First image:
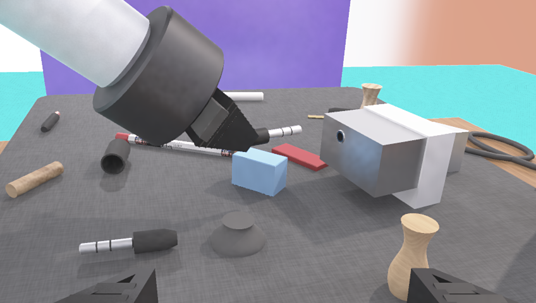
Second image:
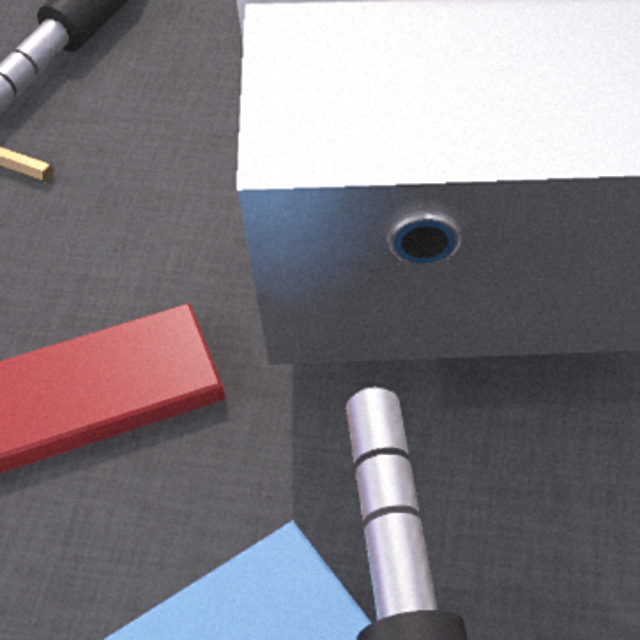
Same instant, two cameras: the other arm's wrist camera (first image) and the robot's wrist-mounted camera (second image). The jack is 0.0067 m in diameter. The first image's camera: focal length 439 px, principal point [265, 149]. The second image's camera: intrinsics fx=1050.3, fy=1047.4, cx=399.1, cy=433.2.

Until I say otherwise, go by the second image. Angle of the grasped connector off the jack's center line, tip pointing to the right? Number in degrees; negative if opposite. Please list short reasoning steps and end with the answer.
Tip at [371, 398]
20 mm back along its center line: [396, 547]
If it were straight, that would be at [377, 549]
The difference has a component of 18.7 px to the right
At about 9.18 px/mm, that's 18.7 / 9.18 = 2.0 mm
Its tail end leans asin(2.0 / 20) = 6° that way, so its tip points to the left
So: -6
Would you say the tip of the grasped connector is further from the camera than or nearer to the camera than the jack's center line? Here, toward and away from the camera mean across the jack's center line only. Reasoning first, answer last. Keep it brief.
The second image: tip at [371, 398], jack at [425, 242]
The first image: tip at [300, 129], jack at [340, 136]
Let g be the gap along the axis, d the offset away from the second image's camera, and s the offset to the right in the second image
s ≈ -8.1 mm
In the second image it looks 17.7 mm out along the axis: 0.74 g + 0.67 d + 0.02 s = 17.7
In the first image it looks -9.6 mm across the axis (down is positive): 0.92 d + 0.39 s = -9.6
Solving: g = 30.5 mm, d = -7.0 mm
So: Nearer
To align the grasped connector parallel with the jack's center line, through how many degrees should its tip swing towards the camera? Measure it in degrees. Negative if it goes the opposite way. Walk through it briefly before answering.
If it were straight, the grasped connector would be seen about 56° from end-on
It's seen about 56° from end-on
Its tail end leans 56 - 56 = 0°
So: 0
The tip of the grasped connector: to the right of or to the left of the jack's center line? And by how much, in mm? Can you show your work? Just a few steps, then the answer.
Tip at [371, 398], jack at [425, 242]
Gap along the axis ≈ 30.6 mm
Pushed straight in, it lands at [363, 210]
Its miss has a component of 59.1 px to the left
Scale that way ≈ 7.28 px/mm
Offset = 59.1 / 7.28 = 8.1 mm
So: Left, 8.1 mm
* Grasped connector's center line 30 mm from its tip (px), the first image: [265, 135]
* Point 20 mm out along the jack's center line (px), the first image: [317, 140]
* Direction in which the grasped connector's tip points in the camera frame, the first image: [0.84, -0.16, 0.51]
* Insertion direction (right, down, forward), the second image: [-0.05, -0.85, 0.53]
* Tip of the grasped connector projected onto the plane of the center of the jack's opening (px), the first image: [334, 124]
